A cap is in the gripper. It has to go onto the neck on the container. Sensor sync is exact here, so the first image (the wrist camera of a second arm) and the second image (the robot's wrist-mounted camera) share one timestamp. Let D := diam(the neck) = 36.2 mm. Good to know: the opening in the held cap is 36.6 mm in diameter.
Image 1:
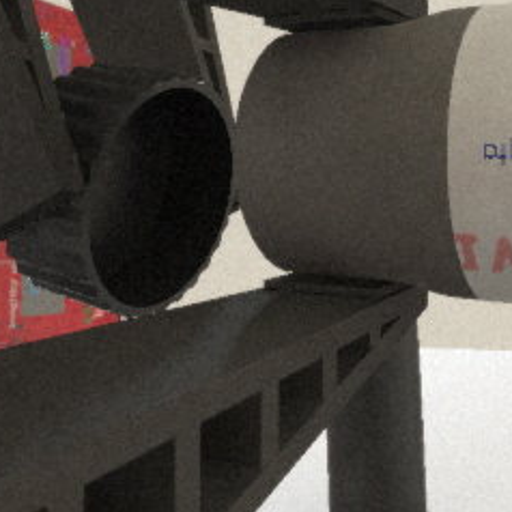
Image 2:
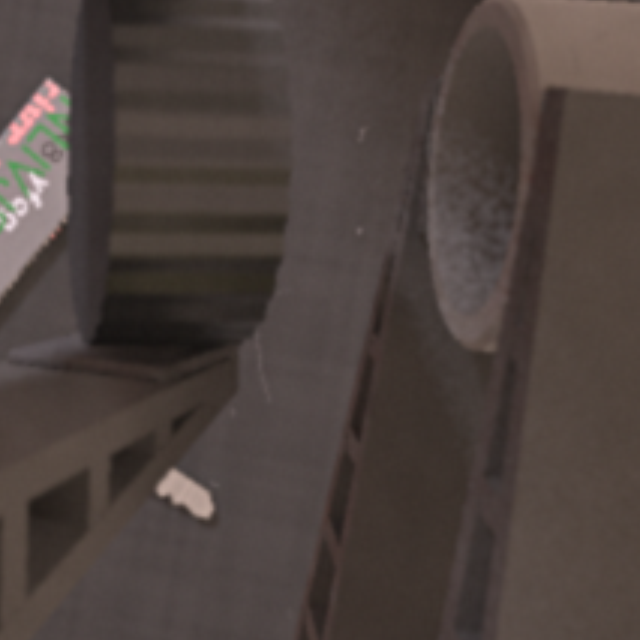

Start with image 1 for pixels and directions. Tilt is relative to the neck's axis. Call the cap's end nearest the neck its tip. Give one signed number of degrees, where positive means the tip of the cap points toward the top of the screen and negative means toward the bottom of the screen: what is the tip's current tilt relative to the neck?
-10.5

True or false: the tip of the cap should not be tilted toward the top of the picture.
False

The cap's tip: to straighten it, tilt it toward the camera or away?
Toward, by 2.3°.

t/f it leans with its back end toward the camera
true

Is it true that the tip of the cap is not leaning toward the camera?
Yes

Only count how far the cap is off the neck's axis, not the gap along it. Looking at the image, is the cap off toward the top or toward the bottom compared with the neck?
It's off toward the bottom of the image.

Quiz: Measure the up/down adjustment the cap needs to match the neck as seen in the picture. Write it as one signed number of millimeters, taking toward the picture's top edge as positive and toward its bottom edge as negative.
+7.5 mm

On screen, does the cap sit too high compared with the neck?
No

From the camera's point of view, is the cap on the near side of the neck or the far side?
The near side.
